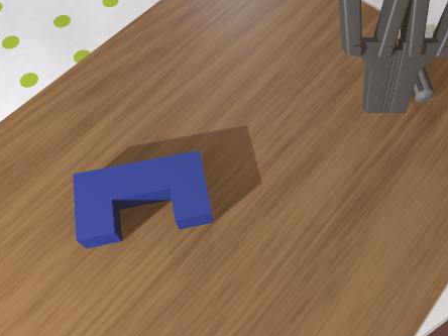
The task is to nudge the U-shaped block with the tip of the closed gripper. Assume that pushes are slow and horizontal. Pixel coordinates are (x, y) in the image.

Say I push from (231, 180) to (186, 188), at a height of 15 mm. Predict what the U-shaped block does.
It slides along with almost no turn.
